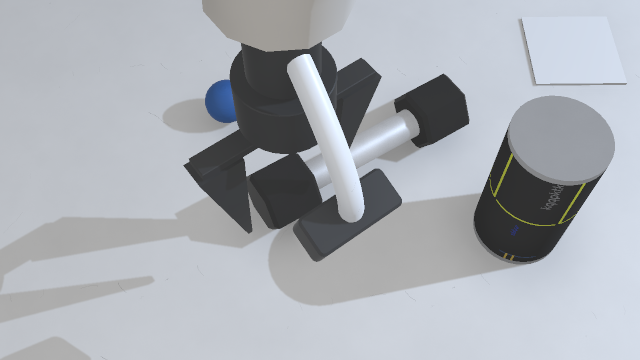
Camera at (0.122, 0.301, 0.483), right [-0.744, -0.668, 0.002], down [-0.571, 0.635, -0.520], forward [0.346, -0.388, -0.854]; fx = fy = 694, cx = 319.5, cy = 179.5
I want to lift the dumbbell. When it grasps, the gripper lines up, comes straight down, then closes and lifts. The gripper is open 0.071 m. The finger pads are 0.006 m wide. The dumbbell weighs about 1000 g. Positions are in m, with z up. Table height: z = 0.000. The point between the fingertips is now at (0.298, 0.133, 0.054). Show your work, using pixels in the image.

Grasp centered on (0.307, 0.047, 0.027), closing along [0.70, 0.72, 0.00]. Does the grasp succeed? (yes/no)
Open fingertips: (314, 144) and (403, 139)
Their height above the table: 0.027 m
Way in: a finger hits the dumbbell at (403, 136).
Answer: no
